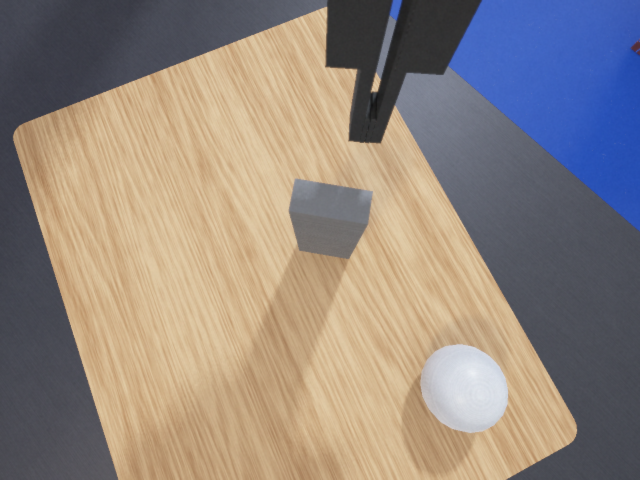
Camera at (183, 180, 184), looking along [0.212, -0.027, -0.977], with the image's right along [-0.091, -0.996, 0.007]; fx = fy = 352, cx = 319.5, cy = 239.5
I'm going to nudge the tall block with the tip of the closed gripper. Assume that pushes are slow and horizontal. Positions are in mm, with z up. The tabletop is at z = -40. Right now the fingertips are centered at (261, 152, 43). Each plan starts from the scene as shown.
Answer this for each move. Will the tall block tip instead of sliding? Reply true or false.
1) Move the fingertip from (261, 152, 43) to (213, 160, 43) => true
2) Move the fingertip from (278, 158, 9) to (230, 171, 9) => true
